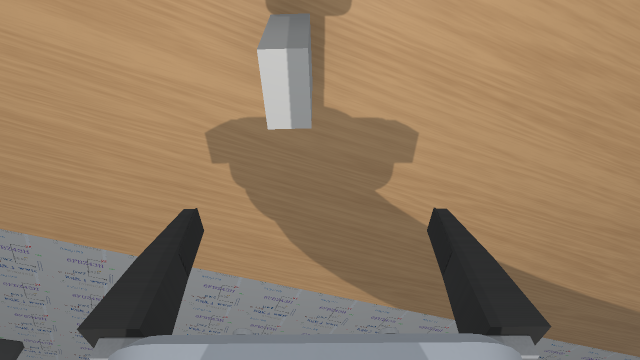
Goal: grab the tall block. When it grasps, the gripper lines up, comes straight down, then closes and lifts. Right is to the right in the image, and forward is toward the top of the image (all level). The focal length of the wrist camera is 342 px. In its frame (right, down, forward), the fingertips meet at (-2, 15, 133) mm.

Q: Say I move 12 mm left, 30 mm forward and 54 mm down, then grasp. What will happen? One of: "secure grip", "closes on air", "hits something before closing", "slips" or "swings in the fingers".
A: closes on air
